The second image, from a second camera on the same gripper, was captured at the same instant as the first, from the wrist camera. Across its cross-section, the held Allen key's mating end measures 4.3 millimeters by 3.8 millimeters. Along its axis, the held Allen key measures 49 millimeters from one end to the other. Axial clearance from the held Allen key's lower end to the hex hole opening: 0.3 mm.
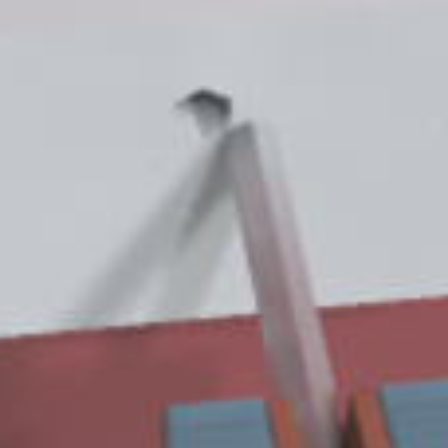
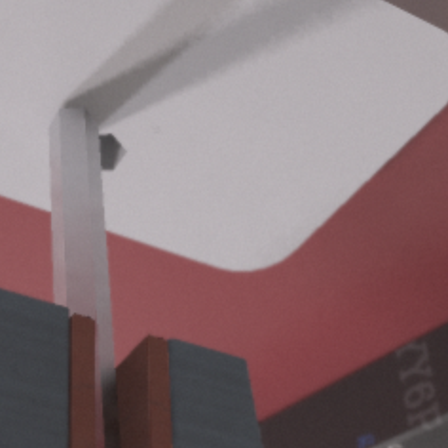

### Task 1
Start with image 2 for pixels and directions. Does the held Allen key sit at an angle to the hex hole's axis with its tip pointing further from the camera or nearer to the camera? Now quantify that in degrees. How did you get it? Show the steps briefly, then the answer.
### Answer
Tip at (73, 124)
20 mm back along its center line: (82, 297)
If it were straight, that would be at (73, 312)
The difference has a component of 13.6 px nearer to the camera
At about 7.85 px/mm, that's 13.6 / 7.85 = 1.7 mm
Its tail end leans asin(1.7 / 20) = 5° that way, so its tip points further from the camera
Final answer: further, 5°
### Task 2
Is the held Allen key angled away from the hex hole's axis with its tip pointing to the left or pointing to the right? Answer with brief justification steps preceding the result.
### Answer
Tip at (73, 124)
20 mm back along its center line: (82, 297)
If it were straight, that would be at (73, 312)
The difference has a component of 9.0 px to the right
At about 12.93 px/mm, that's 9.0 / 12.93 = 0.7 mm
Its tail end leans asin(0.7 / 20) = 2° that way, so its tip points to the left
Final answer: left
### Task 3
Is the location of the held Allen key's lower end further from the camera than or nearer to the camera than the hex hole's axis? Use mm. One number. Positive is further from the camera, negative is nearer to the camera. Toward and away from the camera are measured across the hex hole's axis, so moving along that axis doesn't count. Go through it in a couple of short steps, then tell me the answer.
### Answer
Image 2: tip at (73, 124), hex hole at (98, 153)
Image 1: tip at (249, 136), hex hole at (201, 114)
Let g be the gap along the axis, d the offset away from image 2's camera, and s the offset to the right in image 2
s ≈ -2.3 mm
In image 2 it looks -2.4 mm out along the axis: 0.71 g + 0.71 d + 0.01 s = -2.4
In image 1 it looks 2.4 mm out along the axis: 0.69 g - 0.7 d + 0.19 s = 2.4
Solving: g = 0.4 mm, d = -3.7 mm
Final answer: -3.7
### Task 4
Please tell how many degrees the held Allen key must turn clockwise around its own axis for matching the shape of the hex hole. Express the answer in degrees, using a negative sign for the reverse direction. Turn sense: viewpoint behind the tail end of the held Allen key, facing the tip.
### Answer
0
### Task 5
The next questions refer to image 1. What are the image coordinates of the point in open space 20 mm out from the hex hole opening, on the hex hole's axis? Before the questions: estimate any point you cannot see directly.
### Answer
(245, 316)
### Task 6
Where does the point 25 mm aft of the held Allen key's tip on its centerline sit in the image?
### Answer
(308, 413)
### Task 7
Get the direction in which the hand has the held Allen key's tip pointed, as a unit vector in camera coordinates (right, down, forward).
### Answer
[-0.13, -0.87, 0.48]
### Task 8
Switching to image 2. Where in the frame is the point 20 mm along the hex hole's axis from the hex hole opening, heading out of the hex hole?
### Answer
(101, 336)
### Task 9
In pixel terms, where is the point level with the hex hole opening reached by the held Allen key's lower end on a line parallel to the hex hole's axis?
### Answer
(73, 121)
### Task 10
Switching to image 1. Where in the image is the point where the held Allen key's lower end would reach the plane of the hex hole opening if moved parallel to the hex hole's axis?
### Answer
(248, 133)
